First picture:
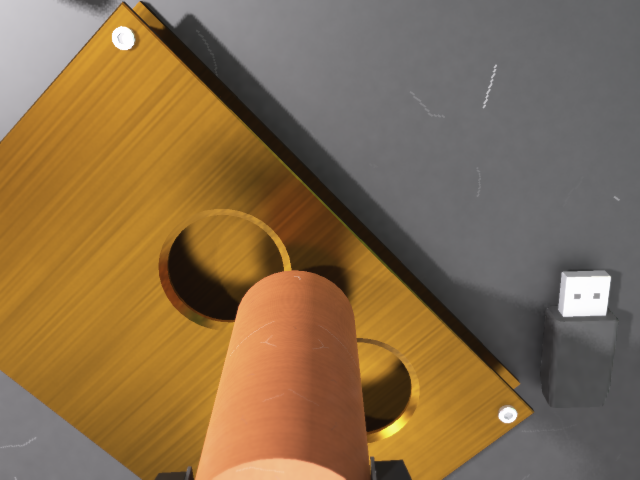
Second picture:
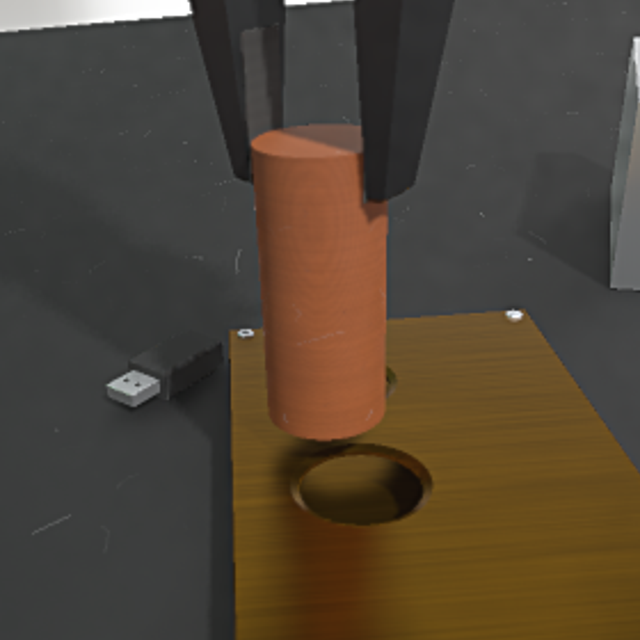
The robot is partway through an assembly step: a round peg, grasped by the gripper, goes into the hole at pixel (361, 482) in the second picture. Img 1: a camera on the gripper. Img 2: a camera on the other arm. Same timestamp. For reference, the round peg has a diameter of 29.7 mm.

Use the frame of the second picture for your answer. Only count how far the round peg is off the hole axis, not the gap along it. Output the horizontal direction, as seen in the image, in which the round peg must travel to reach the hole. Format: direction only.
right

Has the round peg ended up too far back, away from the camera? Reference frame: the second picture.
Yes
